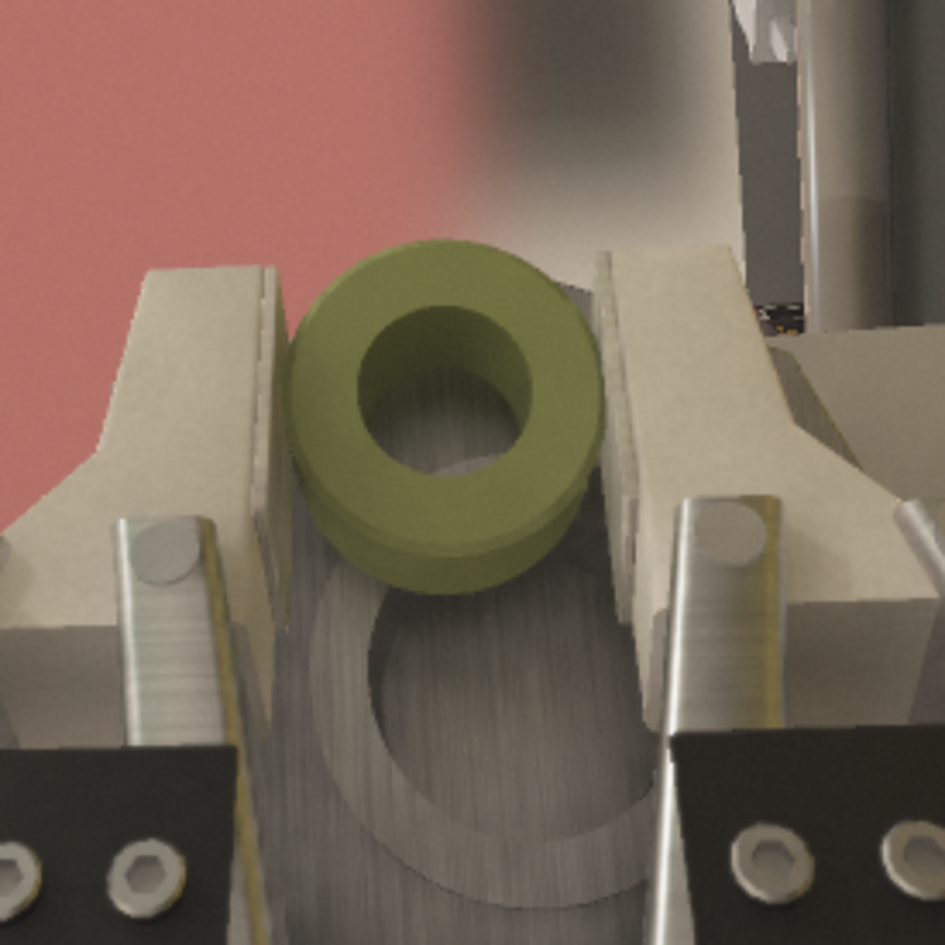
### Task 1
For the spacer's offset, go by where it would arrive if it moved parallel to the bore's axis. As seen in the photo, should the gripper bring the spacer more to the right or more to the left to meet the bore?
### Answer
It should bring it more to the right.

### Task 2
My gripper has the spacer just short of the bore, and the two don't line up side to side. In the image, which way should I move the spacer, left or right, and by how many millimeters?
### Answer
Right, 6.2 mm

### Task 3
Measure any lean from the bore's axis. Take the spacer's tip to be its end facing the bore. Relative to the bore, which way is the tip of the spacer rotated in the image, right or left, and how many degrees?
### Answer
Left, 2 degrees

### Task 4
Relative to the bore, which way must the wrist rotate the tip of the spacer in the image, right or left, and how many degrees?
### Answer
Right, 2 degrees

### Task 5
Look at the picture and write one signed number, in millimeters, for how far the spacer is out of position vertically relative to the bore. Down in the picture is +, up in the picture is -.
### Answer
-17.4 mm
